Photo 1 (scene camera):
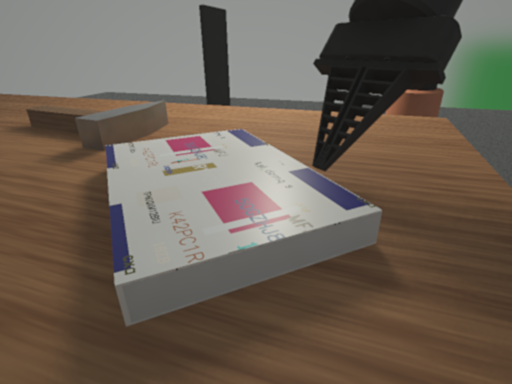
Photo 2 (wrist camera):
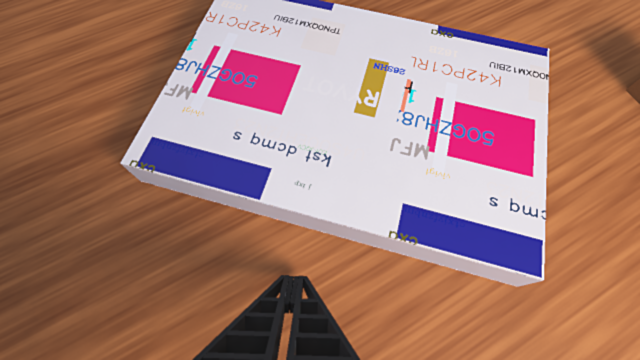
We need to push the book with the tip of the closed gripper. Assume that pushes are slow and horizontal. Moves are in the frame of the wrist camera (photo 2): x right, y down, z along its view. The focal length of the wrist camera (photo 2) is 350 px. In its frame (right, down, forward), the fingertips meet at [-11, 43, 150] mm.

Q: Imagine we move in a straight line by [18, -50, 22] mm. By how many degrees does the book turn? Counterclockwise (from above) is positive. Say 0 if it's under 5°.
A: 0

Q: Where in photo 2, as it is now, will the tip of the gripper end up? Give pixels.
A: [334, 166]

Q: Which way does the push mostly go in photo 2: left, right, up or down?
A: up

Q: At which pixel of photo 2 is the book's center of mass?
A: [351, 112]

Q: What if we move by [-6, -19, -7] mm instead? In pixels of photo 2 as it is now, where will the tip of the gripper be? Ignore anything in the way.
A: [277, 240]
